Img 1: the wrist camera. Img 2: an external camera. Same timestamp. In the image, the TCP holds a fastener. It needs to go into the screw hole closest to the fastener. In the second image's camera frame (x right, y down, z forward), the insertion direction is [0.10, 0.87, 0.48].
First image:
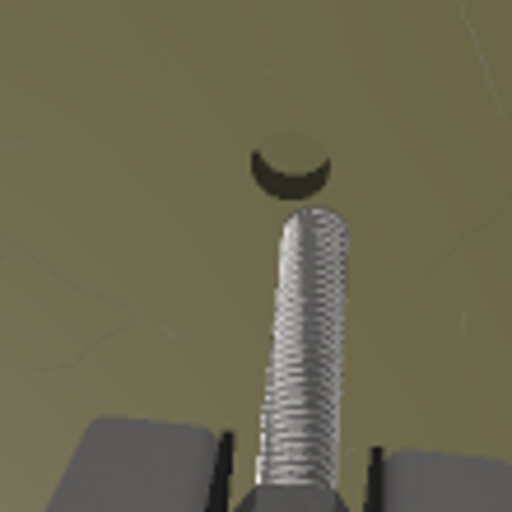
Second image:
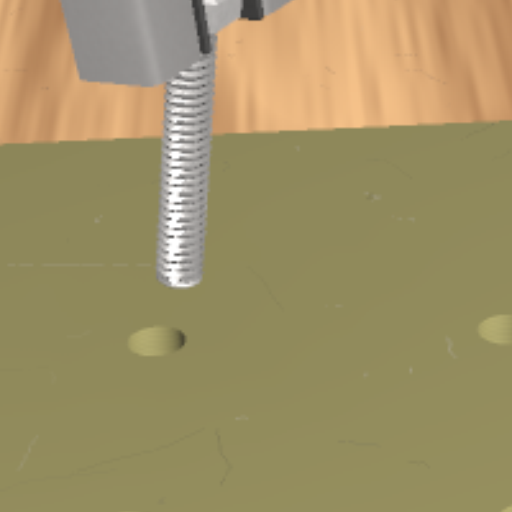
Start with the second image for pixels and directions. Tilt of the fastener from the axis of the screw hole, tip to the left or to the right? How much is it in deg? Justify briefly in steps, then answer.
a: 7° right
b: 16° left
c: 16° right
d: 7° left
Tip at (178, 277)
20 mm back along its center line: (188, 104)
If it were straight, that would be at (163, 99)
The difference has a component of 24.0 px to the right
At about 10.14 px/mm, that's 24.0 / 10.14 = 2.4 mm
Its tail end leans asin(2.4 / 20) = 7° that way, so its tip points to the left
Answer: d

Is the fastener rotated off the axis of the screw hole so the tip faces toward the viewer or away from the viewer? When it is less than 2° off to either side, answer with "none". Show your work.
Tip at (178, 277)
20 mm back along its center line: (188, 104)
If it were straight, that would be at (163, 99)
The difference has a component of 6.0 px toward the viewer
At about 4.09 px/mm, that's 6.0 / 4.09 = 1.5 mm
Its tail end leans asin(1.5 / 20) = 4° that way, so its tip points away from the viewer
Answer: away

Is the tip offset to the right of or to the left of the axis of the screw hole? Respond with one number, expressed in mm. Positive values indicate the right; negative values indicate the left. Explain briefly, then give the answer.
Tip at (178, 277), screw hole at (156, 341)
Gap along the axis ≈ 6.8 mm
Pushed straight in, it lands at (183, 334)
Its miss has a component of 27.7 px to the right
Scale that way ≈ 9.59 px/mm
Offset = 27.7 / 9.59 = 2.9 mm
Answer: 2.9

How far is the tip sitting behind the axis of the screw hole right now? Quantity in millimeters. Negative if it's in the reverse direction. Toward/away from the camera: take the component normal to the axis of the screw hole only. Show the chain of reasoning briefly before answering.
The second image: tip at (178, 277), screw hole at (156, 341)
The first image: tip at (316, 230), screw hole at (290, 165)
Let g be the gap along the axis, d the offset away from the second image's camera, and s the offset to the right in the second image
s ≈ 2.9 mm
In the second image it looks 6.4 mm out along the axis: 0.87 g + 0.49 d = 6.4
In the first image it looks 4.5 mm out along the axis: 0.45 g - 0.57 d + 0.68 s = 4.5
Solving: g = 6.8 mm, d = 1.0 mm
Answer: 1.0
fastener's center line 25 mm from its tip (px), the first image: (297, 474)
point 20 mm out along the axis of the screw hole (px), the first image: (271, 299)
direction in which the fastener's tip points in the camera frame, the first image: [0.02, -0.53, 0.85]
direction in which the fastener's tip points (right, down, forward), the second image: [-0.02, 0.84, 0.55]
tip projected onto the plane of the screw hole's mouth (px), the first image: (320, 188)

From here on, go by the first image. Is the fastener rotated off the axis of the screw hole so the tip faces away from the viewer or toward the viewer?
toward

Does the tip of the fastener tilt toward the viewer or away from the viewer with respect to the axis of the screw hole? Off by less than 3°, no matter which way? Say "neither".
toward
